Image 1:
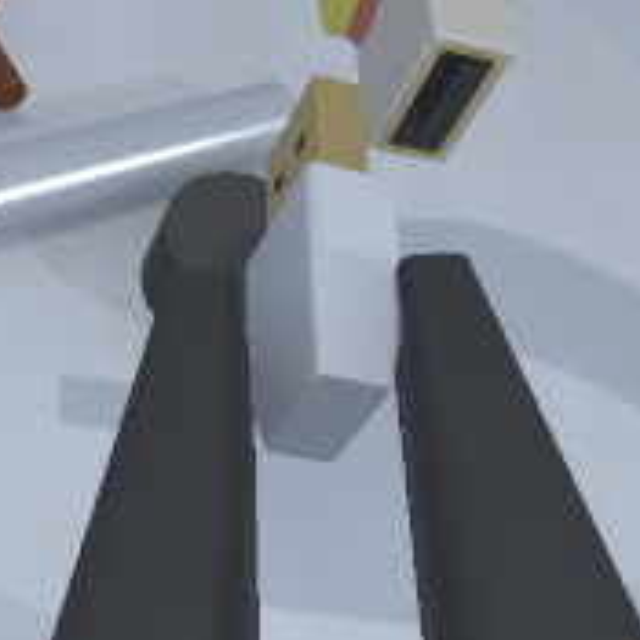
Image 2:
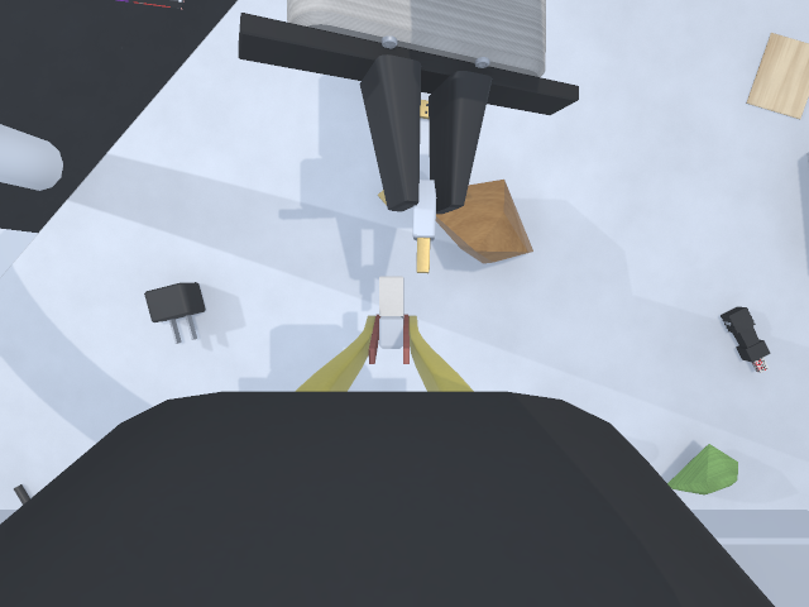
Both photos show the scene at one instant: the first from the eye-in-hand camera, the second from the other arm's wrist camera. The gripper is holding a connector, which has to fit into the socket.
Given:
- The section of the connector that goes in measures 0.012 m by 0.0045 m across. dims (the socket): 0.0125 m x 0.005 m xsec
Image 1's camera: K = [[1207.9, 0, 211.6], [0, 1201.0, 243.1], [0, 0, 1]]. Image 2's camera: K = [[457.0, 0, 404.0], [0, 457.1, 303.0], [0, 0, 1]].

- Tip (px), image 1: (312, 123)
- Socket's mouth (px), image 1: (439, 103)
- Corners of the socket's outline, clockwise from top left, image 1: (442, 49), (496, 61), (436, 153), (387, 143)
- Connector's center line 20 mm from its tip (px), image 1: (319, 299)
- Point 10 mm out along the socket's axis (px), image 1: (452, 187)
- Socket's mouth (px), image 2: (391, 277)
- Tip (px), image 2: (422, 273)
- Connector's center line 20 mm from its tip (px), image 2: (424, 216)
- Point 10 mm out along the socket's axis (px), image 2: (391, 248)
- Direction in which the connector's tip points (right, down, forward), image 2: [-0.03, 1.00, 0.05]
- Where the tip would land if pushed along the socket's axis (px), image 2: (422, 277)
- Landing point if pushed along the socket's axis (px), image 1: (311, 110)

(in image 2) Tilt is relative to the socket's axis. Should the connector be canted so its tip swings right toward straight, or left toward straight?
Right

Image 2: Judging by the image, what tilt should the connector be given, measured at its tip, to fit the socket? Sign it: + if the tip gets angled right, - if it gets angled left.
2°

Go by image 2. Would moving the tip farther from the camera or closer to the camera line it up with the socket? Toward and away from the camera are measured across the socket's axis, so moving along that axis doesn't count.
Closer

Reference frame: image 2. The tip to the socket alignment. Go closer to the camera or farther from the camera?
Closer

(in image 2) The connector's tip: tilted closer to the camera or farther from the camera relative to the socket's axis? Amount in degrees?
1° farther

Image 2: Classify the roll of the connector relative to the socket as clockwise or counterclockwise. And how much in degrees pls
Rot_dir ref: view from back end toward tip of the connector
3° clockwise

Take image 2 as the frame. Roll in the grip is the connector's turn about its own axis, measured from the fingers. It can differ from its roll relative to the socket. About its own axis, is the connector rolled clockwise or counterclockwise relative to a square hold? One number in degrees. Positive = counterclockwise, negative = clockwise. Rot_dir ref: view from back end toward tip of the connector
-25

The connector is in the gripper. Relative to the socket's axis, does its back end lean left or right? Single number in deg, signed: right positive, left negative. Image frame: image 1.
-1
